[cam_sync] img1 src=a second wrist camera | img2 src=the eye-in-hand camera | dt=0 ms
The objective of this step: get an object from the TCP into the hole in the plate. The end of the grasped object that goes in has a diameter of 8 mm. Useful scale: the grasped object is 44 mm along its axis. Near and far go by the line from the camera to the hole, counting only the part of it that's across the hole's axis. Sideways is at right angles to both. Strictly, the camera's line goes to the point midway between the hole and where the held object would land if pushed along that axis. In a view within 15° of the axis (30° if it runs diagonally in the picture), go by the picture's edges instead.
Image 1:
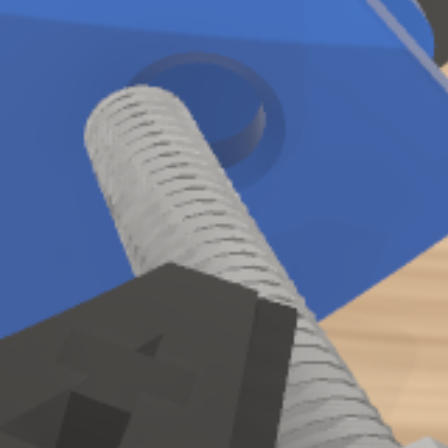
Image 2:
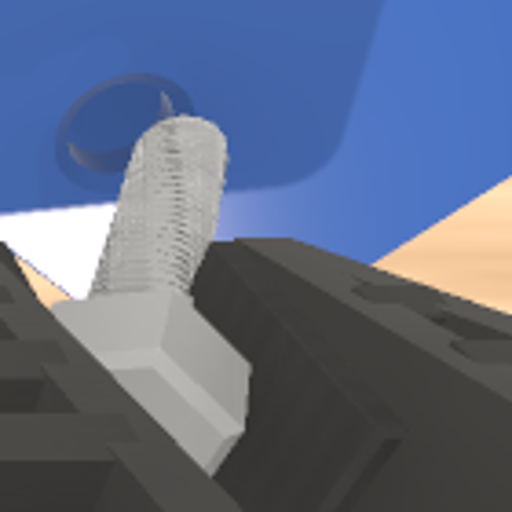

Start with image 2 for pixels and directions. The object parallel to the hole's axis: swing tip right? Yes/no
No

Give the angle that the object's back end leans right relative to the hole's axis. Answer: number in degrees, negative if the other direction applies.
-15

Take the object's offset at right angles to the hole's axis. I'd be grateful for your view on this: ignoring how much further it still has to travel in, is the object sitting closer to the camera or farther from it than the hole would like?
farther

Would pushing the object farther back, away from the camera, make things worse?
Yes
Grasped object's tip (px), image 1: (137, 130)
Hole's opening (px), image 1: (200, 127)
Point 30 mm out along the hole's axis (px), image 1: (192, 410)
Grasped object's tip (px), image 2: (179, 154)
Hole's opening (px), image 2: (123, 136)
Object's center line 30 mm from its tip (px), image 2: (138, 323)
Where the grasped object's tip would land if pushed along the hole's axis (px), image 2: (171, 139)
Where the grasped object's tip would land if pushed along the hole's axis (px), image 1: (141, 110)

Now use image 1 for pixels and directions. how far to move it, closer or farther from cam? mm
farther, 0.8 mm

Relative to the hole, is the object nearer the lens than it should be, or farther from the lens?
Nearer
